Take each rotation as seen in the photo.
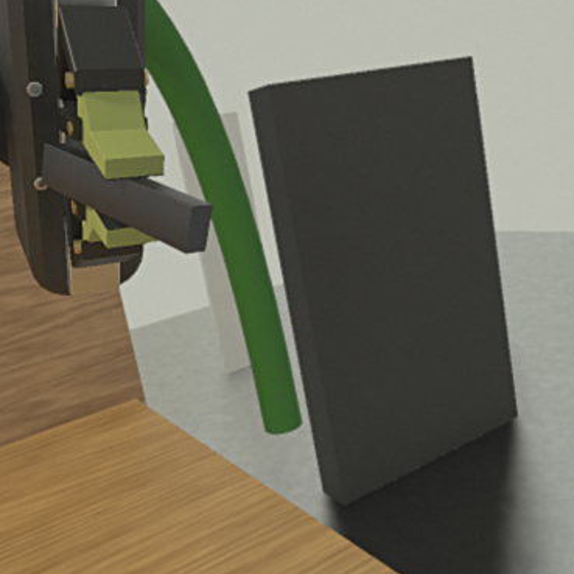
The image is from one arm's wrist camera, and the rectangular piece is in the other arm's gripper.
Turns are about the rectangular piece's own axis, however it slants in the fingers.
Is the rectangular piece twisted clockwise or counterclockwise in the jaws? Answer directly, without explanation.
clockwise
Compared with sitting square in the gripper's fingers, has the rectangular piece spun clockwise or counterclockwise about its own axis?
clockwise
